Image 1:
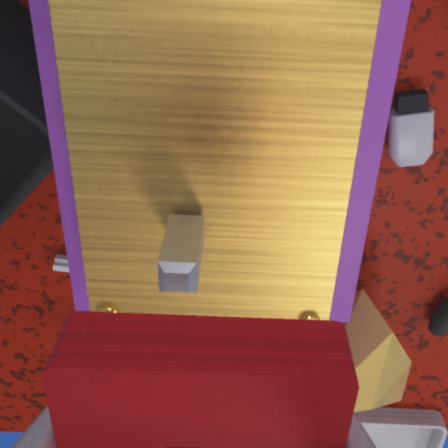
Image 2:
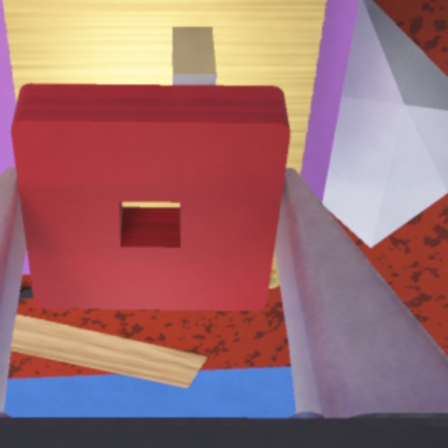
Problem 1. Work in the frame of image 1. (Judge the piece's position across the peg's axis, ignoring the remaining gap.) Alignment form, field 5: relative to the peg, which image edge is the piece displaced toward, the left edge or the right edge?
Right edge

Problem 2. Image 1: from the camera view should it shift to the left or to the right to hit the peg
to the left
